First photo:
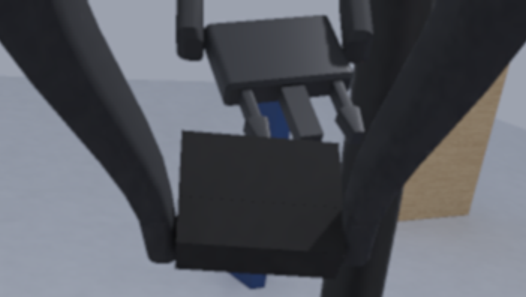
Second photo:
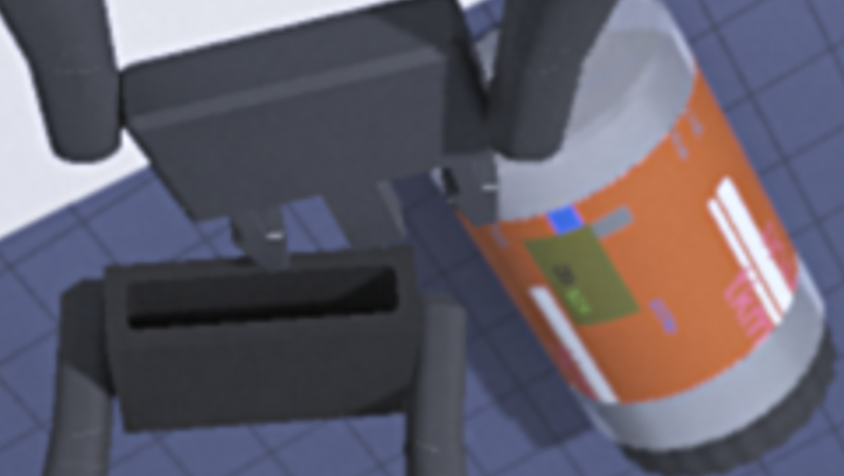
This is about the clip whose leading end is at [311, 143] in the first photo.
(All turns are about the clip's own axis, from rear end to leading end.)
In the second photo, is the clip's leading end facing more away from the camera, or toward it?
Away
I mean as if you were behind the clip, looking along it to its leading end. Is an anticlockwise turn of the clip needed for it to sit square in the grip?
No
